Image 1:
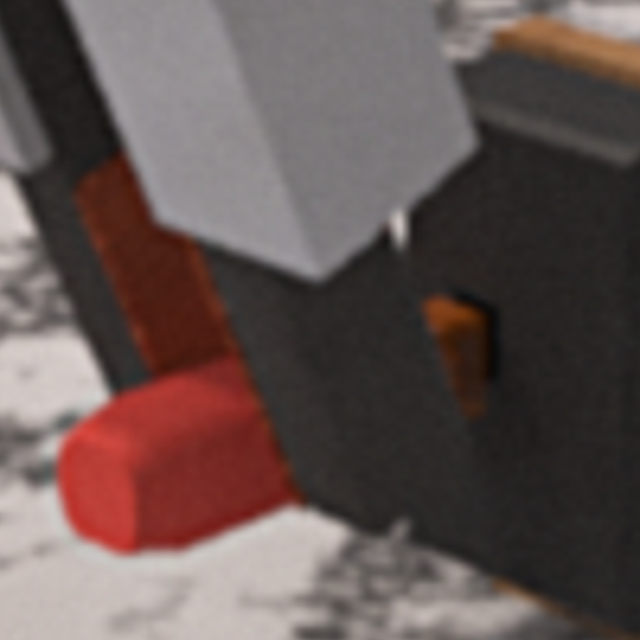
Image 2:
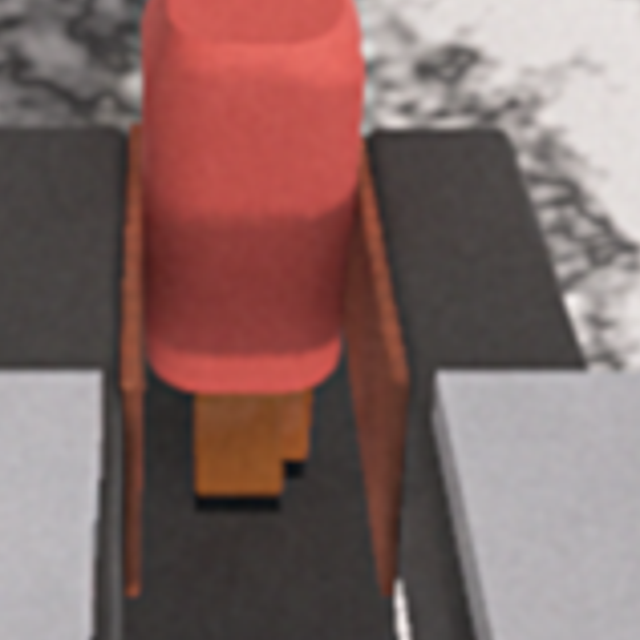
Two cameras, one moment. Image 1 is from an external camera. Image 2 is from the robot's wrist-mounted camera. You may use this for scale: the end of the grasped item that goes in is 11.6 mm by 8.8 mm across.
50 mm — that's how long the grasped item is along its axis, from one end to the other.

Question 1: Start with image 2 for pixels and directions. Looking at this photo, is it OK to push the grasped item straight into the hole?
Yes. It's lined up and straight, so push it straight in.
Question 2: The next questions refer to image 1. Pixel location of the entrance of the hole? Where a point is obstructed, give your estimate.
(476, 349)
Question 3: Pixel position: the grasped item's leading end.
(461, 355)
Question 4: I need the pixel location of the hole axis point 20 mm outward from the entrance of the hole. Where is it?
(340, 401)
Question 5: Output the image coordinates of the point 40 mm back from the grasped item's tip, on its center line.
(174, 465)
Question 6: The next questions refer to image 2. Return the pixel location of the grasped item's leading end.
(236, 434)
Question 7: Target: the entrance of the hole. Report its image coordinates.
(236, 451)
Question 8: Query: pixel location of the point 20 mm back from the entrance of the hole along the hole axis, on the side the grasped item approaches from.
(242, 298)
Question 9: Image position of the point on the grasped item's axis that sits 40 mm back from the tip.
(250, 90)
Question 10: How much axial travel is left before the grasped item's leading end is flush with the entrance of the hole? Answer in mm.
2 mm
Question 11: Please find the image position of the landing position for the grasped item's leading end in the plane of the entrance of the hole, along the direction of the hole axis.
(236, 451)
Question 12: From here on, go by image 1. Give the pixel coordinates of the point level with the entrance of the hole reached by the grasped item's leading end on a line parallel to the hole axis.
(476, 349)
